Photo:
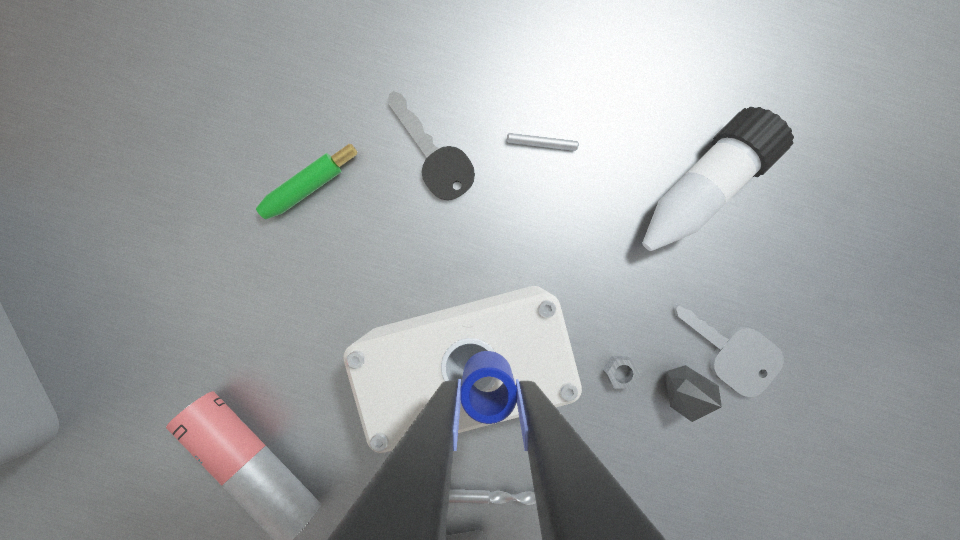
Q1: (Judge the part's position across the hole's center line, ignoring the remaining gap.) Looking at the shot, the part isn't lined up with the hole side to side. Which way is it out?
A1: Right
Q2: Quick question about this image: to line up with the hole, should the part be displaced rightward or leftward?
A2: It should be displaced leftward.
